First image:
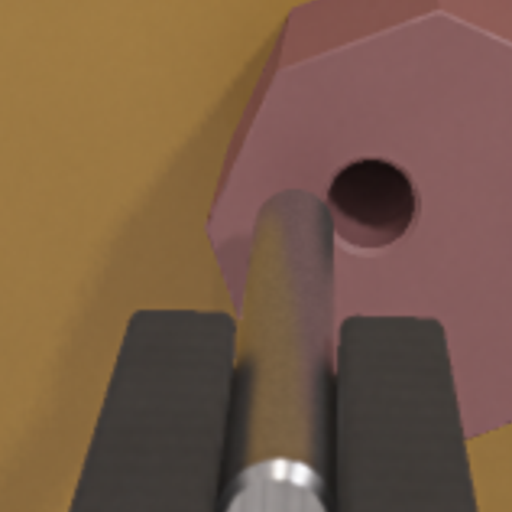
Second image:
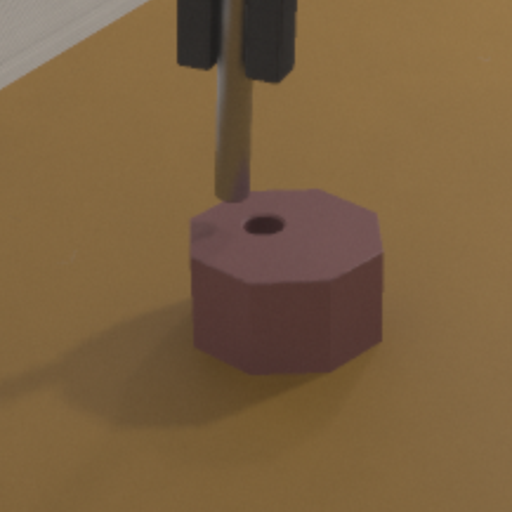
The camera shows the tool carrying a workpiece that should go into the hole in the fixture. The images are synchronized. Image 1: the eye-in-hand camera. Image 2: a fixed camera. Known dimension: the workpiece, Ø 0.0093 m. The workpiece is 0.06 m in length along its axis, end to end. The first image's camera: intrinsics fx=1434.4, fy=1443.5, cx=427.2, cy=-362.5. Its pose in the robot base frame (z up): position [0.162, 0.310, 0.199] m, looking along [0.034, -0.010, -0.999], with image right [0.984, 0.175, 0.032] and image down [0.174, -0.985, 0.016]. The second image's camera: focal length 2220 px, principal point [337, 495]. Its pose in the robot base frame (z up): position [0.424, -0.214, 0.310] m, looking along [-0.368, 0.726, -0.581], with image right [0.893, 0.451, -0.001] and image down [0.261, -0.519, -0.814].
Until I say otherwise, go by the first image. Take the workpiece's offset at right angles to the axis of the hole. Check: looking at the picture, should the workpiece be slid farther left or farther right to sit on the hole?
Farther right
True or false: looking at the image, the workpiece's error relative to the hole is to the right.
False
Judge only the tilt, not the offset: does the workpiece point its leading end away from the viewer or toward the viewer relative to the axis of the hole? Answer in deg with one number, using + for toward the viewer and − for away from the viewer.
-3.4
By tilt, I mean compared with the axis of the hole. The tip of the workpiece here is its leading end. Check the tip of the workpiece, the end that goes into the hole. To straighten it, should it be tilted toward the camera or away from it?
Toward the camera
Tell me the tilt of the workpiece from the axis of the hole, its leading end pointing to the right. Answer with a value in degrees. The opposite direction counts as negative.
-1.9
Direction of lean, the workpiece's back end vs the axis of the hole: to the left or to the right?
right
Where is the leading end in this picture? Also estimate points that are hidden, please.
[293, 227]
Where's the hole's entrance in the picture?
[370, 206]
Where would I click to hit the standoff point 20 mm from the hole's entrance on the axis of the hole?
[368, 284]
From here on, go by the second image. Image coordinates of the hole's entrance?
[263, 223]
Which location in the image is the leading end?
[231, 196]
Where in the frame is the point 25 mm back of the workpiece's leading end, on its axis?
[234, 108]
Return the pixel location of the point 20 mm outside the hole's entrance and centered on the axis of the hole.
[261, 155]
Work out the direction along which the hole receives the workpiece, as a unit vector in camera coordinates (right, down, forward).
[0.00, 0.81, 0.58]
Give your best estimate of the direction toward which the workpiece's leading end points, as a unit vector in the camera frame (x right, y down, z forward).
[-0.05, 0.84, 0.55]
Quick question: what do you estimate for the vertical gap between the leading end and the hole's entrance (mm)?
6.6
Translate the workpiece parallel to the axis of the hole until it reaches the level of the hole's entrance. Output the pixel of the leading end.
[232, 218]
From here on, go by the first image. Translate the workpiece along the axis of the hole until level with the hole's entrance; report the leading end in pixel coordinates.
[297, 204]
